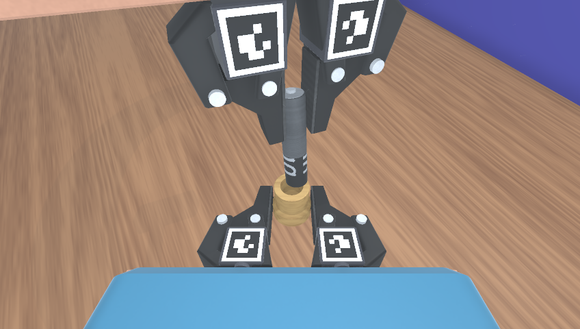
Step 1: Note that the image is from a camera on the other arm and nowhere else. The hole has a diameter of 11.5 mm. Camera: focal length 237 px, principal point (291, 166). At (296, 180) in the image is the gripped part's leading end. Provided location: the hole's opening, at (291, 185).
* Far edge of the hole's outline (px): (291, 176)
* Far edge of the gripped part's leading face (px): (296, 173)
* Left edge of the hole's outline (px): (280, 185)
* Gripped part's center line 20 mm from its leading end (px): (294, 146)
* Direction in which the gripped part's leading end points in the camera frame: [0.06, 0.76, 0.65]
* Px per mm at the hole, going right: 2.0
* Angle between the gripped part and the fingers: 8°
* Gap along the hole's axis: 4.7 mm
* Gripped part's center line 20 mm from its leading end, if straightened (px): (297, 150)
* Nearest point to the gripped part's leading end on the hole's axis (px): (291, 179)
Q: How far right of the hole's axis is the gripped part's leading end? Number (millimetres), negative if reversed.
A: 2.4
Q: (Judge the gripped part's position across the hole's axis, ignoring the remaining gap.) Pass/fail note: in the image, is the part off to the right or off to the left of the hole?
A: Off to the right
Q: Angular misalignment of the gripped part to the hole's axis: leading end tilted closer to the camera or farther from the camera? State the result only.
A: Closer
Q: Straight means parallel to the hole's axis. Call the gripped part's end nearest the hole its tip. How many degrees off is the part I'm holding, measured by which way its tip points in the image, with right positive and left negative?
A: 4°
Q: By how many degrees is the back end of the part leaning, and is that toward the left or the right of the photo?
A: 4°, toward the left.
